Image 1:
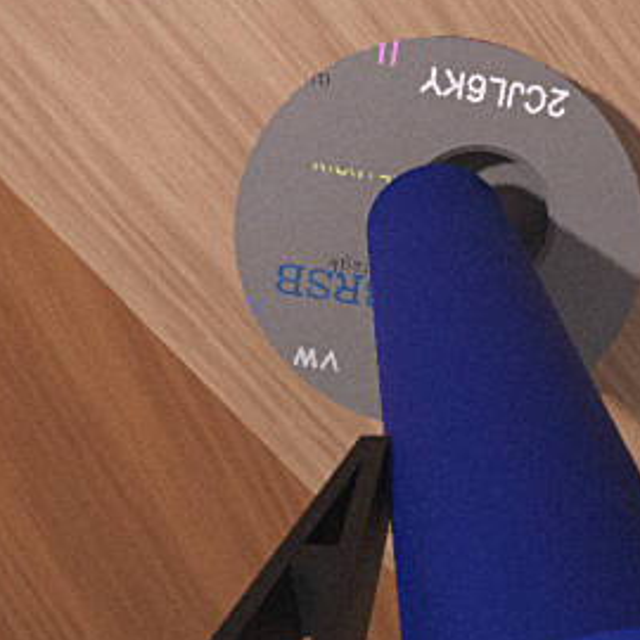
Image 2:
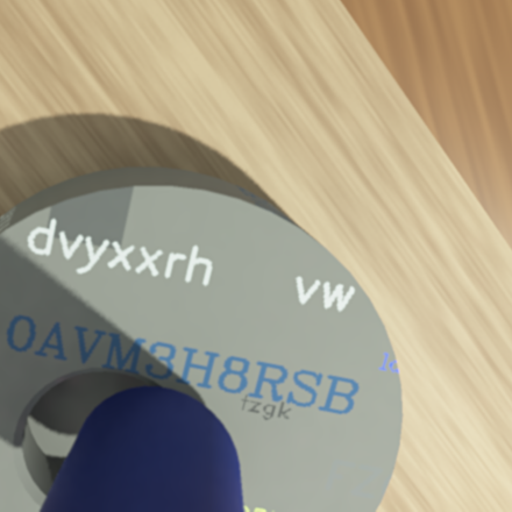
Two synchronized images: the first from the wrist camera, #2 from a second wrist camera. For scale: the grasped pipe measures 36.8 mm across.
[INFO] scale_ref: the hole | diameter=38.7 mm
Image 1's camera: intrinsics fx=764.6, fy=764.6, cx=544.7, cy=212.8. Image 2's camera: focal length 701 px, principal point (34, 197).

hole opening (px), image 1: (479, 221)
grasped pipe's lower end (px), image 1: (437, 229)
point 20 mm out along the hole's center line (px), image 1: (478, 240)
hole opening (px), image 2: (103, 451)
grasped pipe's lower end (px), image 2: (155, 467)
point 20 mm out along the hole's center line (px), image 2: (106, 507)
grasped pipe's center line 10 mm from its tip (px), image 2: (151, 487)
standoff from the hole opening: 6.1 mm
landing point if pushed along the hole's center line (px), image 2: (152, 451)
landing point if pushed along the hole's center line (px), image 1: (438, 223)

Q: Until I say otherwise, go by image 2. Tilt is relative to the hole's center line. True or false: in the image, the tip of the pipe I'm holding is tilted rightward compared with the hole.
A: True

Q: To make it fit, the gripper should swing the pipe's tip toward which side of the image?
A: Left

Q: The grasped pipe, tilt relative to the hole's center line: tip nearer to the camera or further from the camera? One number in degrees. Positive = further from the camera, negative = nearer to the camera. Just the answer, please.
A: 10.8

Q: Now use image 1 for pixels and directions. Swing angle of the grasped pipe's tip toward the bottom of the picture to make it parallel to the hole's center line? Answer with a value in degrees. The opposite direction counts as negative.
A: 9.5

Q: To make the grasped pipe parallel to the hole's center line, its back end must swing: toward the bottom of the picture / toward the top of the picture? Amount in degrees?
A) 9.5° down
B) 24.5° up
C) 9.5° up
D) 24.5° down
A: C

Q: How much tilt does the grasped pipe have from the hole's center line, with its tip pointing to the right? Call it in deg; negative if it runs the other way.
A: -10.5

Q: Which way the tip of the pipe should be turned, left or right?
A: It should be turned to the right.
